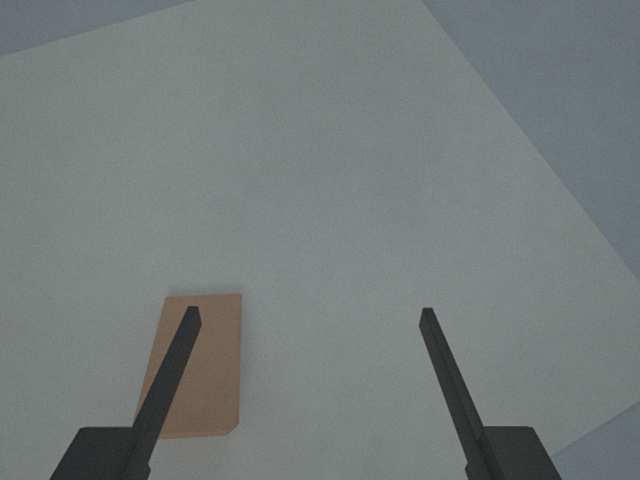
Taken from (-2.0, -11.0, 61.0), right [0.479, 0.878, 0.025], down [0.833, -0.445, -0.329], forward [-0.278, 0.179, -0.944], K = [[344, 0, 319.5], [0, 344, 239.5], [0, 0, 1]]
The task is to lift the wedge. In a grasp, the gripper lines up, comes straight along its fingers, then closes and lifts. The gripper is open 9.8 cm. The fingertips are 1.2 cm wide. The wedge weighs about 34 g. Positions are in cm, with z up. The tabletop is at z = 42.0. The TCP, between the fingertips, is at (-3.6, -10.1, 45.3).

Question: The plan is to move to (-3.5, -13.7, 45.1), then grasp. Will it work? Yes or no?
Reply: No
